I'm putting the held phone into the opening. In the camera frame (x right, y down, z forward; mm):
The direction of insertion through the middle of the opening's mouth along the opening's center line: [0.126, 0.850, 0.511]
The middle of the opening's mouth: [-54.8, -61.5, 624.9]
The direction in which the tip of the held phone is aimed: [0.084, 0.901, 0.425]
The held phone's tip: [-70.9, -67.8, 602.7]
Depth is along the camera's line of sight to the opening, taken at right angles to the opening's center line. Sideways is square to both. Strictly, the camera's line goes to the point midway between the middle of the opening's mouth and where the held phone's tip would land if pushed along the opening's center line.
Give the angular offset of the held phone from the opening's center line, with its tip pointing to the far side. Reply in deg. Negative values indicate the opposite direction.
-5
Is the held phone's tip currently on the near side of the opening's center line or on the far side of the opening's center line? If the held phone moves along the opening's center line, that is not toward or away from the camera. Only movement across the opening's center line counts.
Near side
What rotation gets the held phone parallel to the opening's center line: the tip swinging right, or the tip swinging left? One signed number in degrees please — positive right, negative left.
3
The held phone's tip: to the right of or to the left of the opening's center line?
Left
